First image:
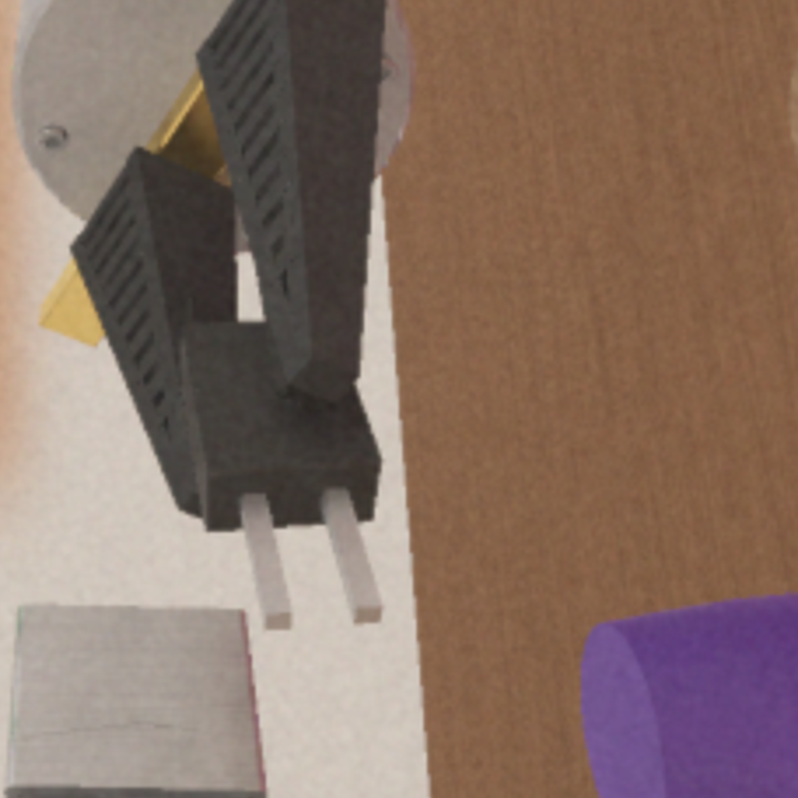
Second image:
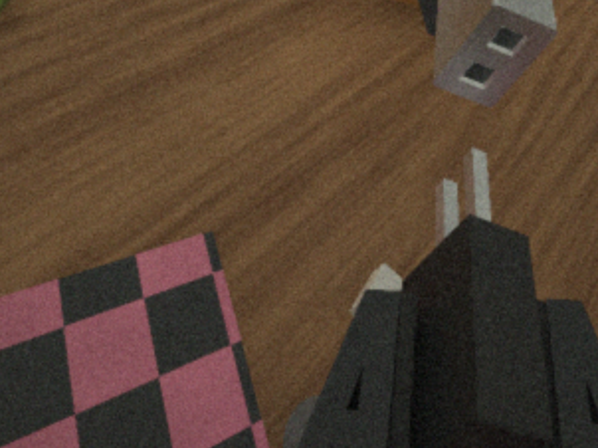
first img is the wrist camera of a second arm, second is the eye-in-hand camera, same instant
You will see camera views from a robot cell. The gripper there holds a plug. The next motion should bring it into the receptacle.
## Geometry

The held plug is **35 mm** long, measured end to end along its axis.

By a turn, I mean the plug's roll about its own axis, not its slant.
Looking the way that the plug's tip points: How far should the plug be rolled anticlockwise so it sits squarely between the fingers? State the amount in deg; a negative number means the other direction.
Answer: +29.4
